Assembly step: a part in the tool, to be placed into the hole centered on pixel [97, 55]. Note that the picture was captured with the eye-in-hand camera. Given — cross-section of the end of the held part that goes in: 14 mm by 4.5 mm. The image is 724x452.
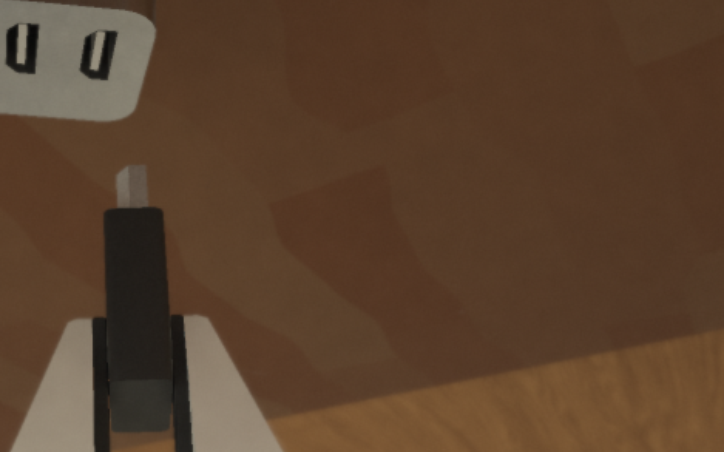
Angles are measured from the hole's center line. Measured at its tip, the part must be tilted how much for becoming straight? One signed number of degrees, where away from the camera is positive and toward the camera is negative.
-14°
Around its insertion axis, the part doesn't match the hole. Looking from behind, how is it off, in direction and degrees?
Counter-clockwise by 8°
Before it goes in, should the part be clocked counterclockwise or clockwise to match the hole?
clockwise
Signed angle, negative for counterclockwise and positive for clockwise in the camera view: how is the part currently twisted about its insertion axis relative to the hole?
-8°
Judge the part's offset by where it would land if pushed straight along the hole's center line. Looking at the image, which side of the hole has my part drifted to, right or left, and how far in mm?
Right, 6 mm
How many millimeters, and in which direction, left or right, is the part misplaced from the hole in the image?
6 mm, right
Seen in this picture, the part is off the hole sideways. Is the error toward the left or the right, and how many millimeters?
Toward the right, 6 mm
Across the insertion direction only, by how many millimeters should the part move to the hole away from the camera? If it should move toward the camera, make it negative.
+1 mm
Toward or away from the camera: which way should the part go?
Away from the camera
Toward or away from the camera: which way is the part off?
Toward the camera
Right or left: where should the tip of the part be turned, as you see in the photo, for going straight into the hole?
right
